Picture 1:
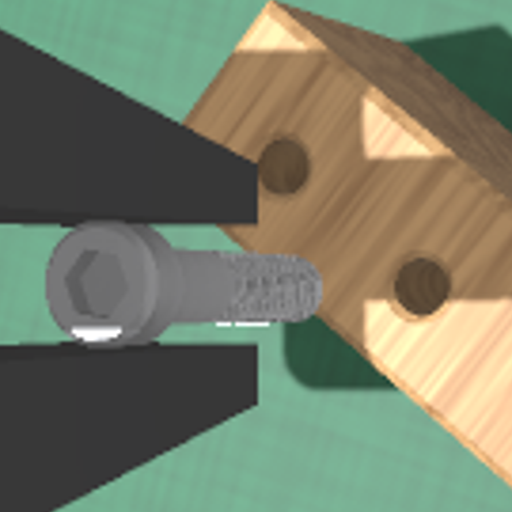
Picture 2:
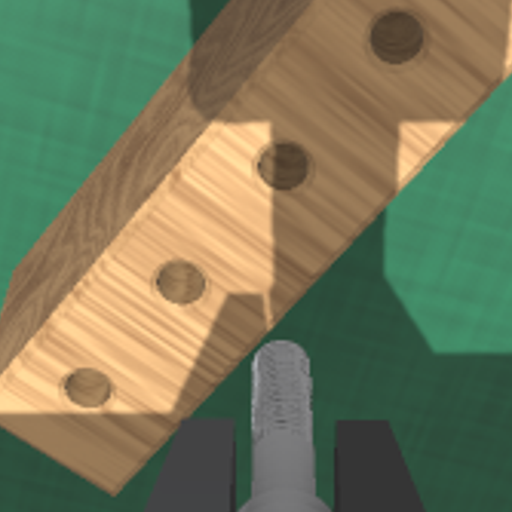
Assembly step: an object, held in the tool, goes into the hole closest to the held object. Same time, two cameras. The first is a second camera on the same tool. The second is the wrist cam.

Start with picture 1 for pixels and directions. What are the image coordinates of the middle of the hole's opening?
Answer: [418, 287]
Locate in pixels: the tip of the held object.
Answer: [293, 289]
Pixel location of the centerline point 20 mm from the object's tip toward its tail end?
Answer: [183, 286]
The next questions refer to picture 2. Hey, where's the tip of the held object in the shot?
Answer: [281, 363]
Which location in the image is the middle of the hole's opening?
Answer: [283, 170]
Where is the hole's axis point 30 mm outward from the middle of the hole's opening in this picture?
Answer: [282, 290]
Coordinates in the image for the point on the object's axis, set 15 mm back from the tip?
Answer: [282, 445]
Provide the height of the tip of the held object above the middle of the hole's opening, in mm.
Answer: 39.4 mm
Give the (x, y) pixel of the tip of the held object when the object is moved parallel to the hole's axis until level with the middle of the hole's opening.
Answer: [282, 194]
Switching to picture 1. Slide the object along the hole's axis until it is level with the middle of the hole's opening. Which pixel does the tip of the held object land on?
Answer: [447, 288]
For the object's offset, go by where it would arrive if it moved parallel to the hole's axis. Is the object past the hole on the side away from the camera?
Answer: No
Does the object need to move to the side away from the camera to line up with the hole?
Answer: Yes
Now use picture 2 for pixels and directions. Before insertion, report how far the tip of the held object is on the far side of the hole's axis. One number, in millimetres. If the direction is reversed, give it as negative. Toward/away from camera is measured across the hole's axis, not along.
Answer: 3.3
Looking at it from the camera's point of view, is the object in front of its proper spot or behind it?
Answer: behind
